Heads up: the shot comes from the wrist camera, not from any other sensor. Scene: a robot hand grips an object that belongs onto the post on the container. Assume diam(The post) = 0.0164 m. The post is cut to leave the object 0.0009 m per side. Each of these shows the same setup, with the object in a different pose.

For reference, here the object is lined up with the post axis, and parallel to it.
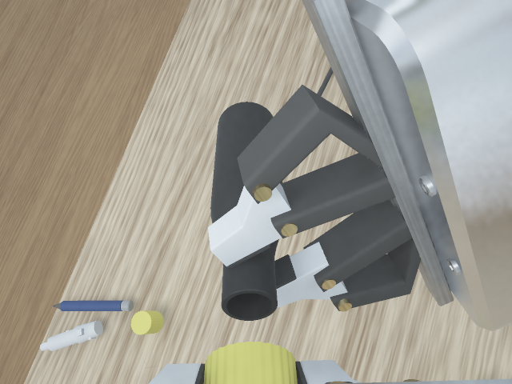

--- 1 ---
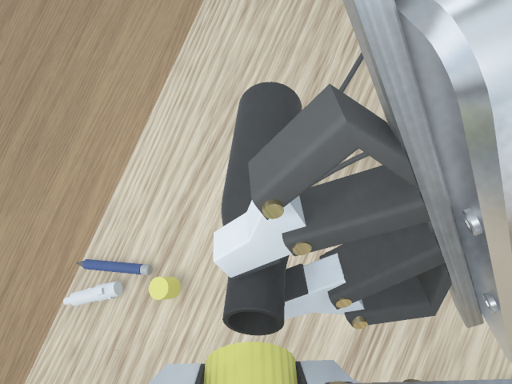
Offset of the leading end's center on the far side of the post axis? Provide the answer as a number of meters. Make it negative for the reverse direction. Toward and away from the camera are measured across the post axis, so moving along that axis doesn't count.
0.0045
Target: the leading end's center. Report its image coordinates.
(250, 363)
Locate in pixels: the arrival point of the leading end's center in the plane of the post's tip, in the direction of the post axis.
(253, 330)
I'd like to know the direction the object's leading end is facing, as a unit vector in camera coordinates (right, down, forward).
[-0.03, -0.66, 0.75]

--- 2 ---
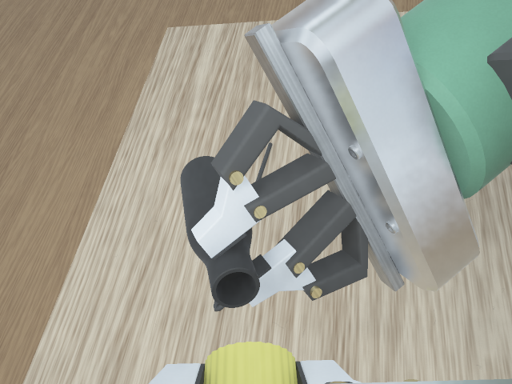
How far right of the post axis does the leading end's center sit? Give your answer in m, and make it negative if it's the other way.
-0.0016
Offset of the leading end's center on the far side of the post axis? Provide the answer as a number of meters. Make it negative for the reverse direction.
-0.0011
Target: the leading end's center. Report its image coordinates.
(250, 363)
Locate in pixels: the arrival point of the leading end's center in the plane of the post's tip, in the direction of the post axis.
(230, 287)
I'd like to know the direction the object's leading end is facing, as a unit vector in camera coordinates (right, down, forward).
[-0.03, -0.66, 0.75]

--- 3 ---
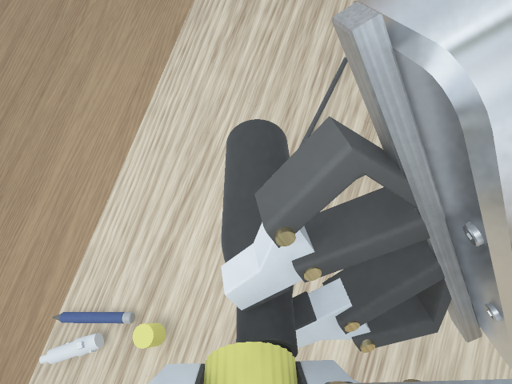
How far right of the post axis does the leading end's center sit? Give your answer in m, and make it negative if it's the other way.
-0.0044
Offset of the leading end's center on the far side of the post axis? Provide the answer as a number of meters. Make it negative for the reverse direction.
-0.0008
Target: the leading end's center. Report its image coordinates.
(250, 363)
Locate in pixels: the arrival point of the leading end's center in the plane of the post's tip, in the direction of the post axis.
(250, 353)
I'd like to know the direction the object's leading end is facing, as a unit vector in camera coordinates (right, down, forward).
[-0.03, -0.66, 0.75]

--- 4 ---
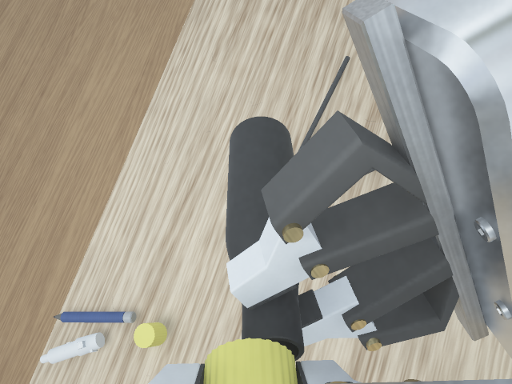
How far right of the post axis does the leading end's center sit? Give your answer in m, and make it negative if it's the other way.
-0.0061
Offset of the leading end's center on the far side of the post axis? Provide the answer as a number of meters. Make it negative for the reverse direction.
0.0010
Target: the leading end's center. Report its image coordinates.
(250, 363)
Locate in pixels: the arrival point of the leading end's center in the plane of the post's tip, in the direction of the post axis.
(249, 355)
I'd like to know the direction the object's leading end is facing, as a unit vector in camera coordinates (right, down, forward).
[-0.04, -0.60, 0.80]

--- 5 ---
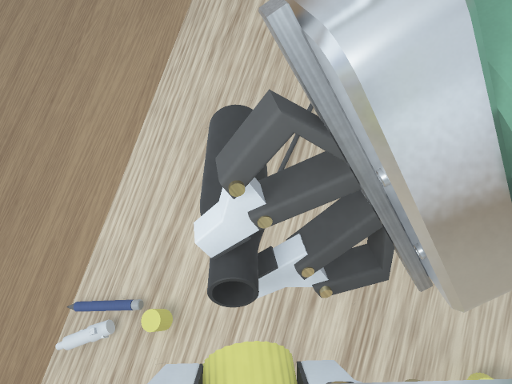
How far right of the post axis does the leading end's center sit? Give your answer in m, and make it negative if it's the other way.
0.0043
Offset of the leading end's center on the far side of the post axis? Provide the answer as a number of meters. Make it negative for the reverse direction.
-0.0060
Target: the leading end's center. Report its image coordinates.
(247, 363)
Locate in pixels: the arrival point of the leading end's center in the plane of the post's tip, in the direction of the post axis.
(247, 282)
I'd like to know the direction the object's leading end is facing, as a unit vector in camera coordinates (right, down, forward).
[-0.11, -0.65, 0.75]

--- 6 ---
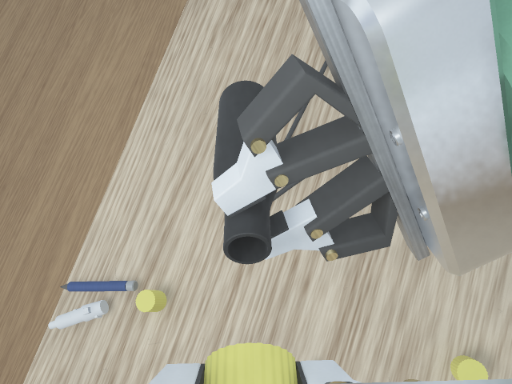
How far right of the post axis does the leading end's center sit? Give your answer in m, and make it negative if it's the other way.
0.0004
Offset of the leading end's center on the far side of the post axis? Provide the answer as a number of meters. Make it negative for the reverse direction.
-0.0019
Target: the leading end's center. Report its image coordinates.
(250, 363)
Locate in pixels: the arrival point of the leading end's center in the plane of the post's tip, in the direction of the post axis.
(248, 246)
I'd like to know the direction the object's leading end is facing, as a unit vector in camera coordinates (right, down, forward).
[-0.03, -0.68, 0.73]

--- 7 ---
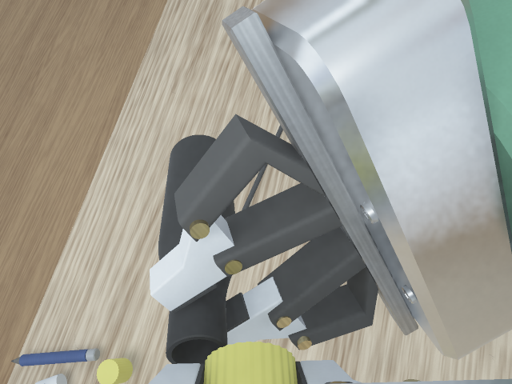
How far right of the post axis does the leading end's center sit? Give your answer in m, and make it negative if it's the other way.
0.0137
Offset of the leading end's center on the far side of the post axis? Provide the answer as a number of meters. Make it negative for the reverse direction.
-0.0013
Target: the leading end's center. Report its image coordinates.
(250, 363)
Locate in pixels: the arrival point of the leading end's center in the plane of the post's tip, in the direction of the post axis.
(248, 346)
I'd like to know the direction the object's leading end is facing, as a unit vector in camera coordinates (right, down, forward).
[-0.03, -0.66, 0.75]
